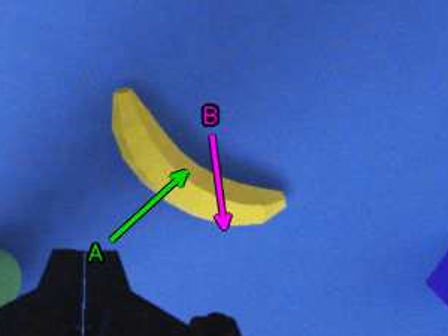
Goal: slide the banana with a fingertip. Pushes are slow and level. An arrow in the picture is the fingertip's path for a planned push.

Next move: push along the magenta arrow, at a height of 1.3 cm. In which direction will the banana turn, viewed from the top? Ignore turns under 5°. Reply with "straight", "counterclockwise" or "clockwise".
clockwise
